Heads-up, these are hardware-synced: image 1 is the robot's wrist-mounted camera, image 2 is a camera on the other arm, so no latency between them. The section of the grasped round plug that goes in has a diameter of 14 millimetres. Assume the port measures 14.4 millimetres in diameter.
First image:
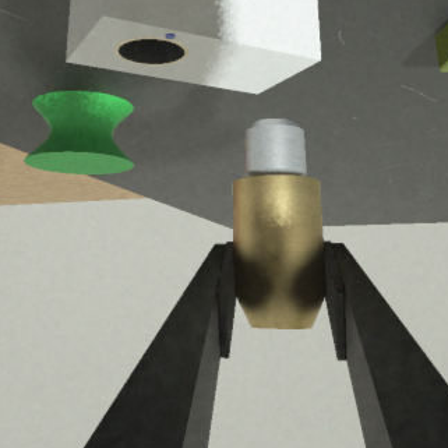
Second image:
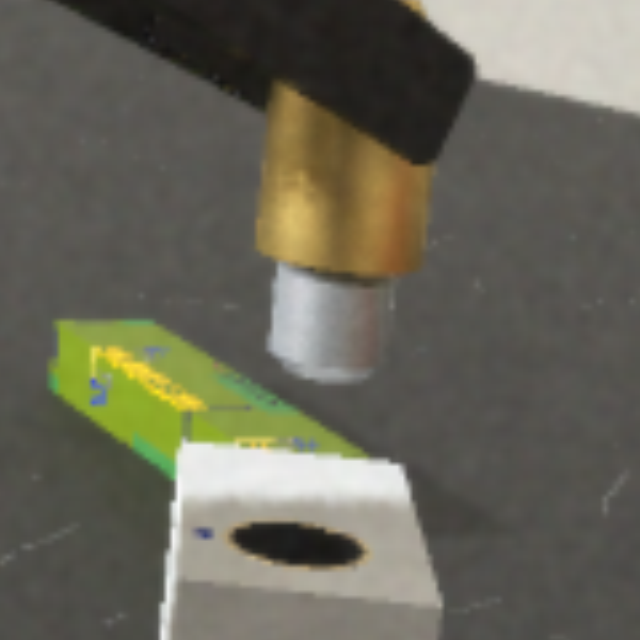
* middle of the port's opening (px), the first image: [151, 52]
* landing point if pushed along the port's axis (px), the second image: [315, 460]
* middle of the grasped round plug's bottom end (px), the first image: [273, 124]
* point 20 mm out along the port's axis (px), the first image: [148, 142]
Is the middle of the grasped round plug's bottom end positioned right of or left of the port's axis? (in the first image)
right
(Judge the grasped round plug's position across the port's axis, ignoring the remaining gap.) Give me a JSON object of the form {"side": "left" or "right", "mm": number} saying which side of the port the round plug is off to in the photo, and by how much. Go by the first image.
{"side": "right", "mm": 27.4}
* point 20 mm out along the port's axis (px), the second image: [319, 361]
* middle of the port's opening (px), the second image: [297, 544]
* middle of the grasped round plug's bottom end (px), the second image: [326, 371]
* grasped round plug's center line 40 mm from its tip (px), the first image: [280, 304]
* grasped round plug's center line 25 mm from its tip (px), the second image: [348, 162]
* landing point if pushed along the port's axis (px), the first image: [271, 80]
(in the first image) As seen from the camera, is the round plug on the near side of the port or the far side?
far
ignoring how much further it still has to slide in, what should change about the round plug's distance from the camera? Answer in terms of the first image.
make it closer
